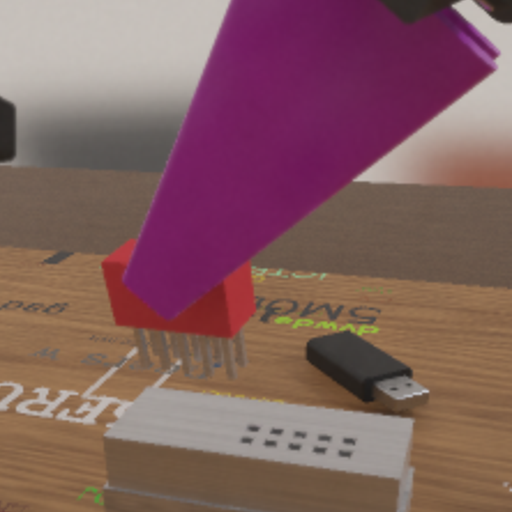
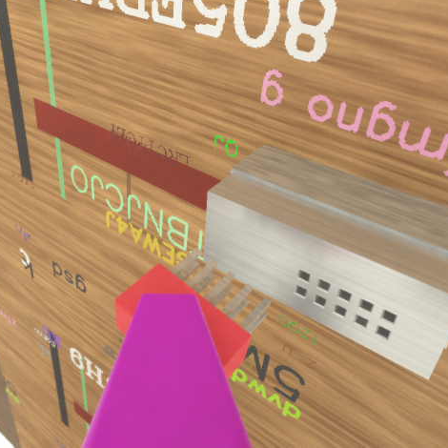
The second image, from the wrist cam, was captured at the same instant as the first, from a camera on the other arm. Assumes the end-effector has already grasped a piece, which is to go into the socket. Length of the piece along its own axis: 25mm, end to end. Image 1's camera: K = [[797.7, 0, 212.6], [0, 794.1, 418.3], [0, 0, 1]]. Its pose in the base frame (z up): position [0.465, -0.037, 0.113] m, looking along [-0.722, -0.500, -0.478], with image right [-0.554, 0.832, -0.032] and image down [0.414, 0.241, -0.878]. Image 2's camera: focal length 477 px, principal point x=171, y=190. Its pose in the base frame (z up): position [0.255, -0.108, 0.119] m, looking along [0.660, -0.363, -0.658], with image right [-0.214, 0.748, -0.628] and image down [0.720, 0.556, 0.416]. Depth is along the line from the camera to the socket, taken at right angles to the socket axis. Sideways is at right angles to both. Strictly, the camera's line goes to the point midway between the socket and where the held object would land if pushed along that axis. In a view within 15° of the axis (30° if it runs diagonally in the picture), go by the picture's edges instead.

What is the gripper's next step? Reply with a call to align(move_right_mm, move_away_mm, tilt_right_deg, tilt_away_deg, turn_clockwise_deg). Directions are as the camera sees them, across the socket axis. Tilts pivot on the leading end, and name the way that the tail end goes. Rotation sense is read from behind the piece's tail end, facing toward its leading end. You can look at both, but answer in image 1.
align(21.1, -9.3, 6, 6, -9)
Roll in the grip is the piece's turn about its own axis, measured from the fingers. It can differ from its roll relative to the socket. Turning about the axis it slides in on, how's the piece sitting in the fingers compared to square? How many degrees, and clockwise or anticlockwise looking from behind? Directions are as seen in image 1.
8.9 degrees clockwise
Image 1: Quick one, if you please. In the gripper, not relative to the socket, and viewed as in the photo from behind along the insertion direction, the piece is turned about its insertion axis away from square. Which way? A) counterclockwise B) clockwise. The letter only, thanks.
B
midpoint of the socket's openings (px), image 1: x=297, y=439
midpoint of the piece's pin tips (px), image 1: x=193, y=365
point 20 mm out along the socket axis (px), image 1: x=299, y=350
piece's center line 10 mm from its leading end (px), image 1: x=186, y=323
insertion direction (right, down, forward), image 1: [0.03, 0.88, 0.48]
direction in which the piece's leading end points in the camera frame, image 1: [0.14, 0.82, 0.56]
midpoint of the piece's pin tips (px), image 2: x=230, y=281
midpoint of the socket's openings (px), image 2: x=341, y=303
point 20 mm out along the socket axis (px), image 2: x=303, y=358
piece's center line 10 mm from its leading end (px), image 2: x=203, y=307
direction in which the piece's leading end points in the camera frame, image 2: [0.68, -0.50, 0.54]
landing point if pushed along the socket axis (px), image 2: x=258, y=253
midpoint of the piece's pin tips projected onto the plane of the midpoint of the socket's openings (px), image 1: x=196, y=419
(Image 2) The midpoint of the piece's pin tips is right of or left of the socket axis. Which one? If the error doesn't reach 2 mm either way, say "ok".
left
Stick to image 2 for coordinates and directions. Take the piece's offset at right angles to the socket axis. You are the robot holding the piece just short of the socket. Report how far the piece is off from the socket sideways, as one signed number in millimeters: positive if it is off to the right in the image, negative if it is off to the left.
-22.4 mm
